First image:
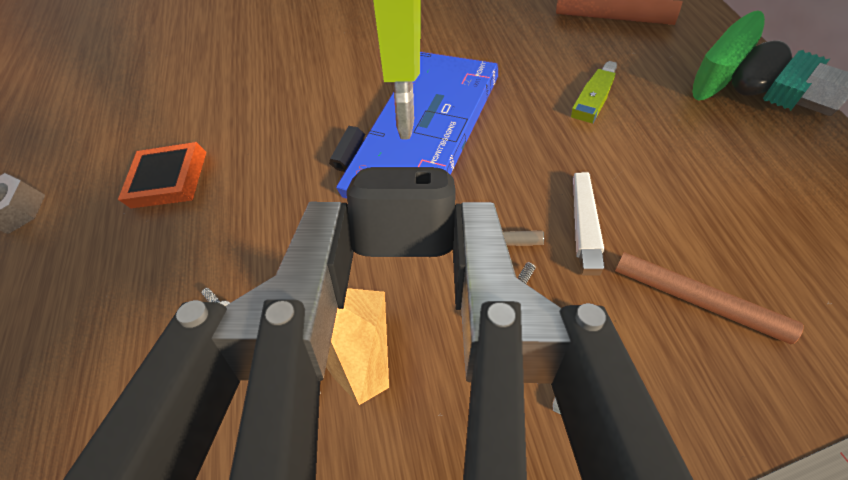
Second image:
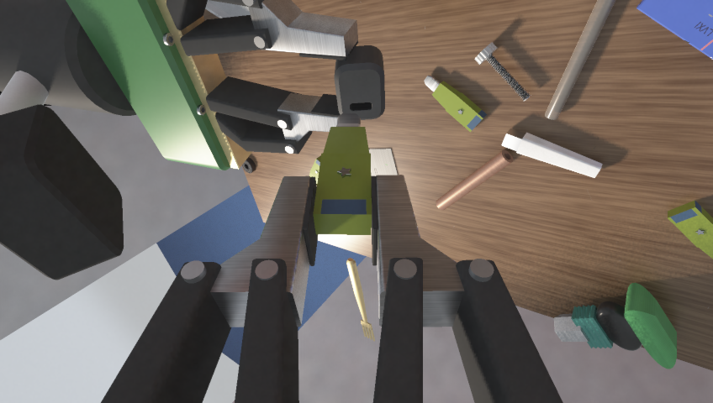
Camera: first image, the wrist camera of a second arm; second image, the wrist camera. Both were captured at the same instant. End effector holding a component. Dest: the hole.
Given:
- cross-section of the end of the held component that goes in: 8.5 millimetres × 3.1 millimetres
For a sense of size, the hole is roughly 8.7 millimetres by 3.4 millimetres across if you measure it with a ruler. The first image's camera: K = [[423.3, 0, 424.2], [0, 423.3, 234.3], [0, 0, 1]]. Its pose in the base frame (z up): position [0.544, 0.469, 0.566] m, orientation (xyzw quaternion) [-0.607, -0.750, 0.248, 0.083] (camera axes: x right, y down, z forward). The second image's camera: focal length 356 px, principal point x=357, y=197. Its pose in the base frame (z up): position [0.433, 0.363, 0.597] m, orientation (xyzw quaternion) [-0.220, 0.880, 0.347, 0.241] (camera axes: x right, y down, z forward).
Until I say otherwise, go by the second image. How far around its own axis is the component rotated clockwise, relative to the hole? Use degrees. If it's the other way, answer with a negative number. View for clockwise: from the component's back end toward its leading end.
4
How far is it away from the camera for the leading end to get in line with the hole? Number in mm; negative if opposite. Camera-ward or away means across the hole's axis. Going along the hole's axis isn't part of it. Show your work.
The second image: leading end at x=349, y=115, hole at x=361, y=106
The first image: leading end at x=406, y=135, hole at x=422, y=177
Let g be the gap along the axis, d the offset away from the second image's camera, and s the offset to the right in the second image
s ≈ -4.5 mm
In the second image it looks 3.1 mm out along the axis: 0.54 g + 0.84 d + 0.02 s = 3.1
In the first image it looks 8.8 mm out along the axis: 0.94 g - 0.04 d + 0.33 s = 8.8
Solving: g = 10.8 mm, d = -3.2 mm
Final answer: 3.2
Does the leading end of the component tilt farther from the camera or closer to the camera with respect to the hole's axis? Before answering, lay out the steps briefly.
If it were straight, the component would be seen about 34° from end-on
It's seen about 32° from end-on
Its back end leans 34 - 32 = 2° closer to the camera, so its leading end points farther from the camera
Final answer: Farther
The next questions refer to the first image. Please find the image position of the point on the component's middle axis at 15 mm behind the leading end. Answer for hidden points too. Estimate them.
x=402, y=60
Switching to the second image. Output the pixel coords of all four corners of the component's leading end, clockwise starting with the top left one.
x=341, y=113, x=356, y=113, x=356, y=117, x=341, y=117
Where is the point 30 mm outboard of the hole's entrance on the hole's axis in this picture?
x=361, y=156
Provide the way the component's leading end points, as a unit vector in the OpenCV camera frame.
[0.01, -0.71, 0.71]
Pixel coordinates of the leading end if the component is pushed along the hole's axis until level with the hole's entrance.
x=349, y=99
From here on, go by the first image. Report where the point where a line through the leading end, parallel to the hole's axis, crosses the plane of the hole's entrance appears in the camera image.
x=407, y=183
